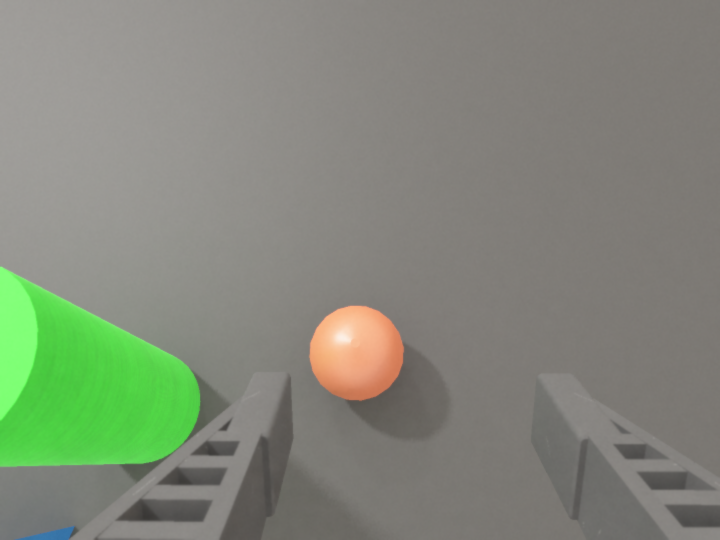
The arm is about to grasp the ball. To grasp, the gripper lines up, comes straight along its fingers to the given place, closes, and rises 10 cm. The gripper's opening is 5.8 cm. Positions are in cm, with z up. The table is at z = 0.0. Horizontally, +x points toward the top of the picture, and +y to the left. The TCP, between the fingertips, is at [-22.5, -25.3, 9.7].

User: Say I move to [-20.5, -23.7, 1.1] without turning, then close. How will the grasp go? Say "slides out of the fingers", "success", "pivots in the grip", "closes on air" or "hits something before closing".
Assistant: success
